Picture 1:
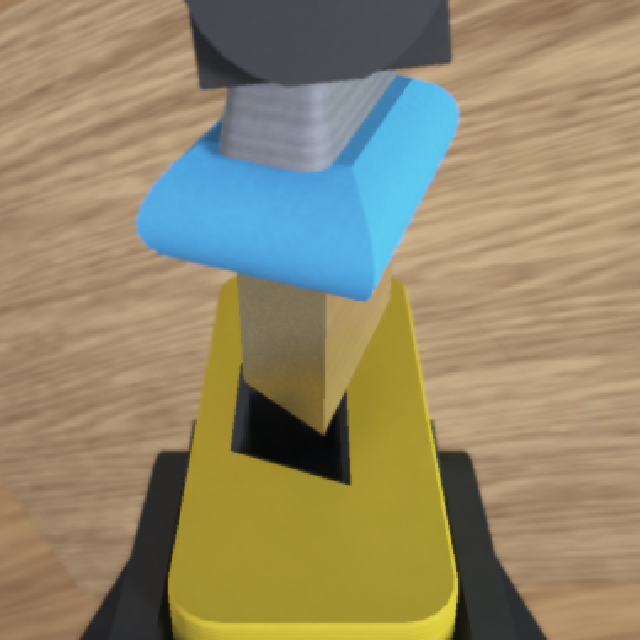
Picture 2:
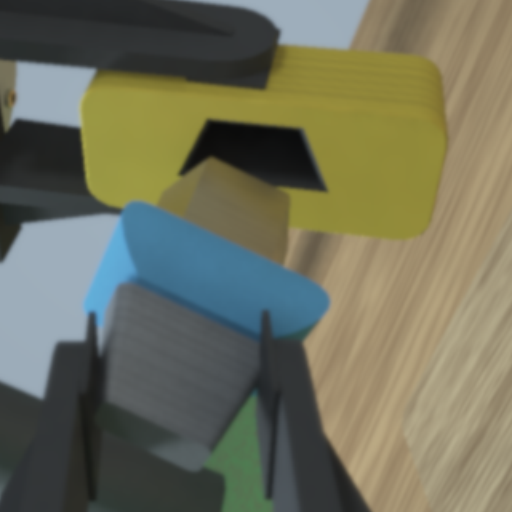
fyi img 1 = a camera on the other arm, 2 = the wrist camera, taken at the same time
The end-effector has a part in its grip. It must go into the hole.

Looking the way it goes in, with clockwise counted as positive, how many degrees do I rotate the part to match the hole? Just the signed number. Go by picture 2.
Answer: -20
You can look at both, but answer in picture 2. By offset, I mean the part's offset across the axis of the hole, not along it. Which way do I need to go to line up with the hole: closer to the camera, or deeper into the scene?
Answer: Closer to the camera.
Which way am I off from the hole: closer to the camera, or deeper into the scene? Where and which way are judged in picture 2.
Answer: Deeper into the scene.
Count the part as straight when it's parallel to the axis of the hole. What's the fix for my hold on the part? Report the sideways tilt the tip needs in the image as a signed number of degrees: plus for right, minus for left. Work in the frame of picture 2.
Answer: -5°
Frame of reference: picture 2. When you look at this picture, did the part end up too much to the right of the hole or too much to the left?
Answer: left
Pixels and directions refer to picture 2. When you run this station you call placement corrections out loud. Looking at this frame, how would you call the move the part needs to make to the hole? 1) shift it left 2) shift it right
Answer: 2
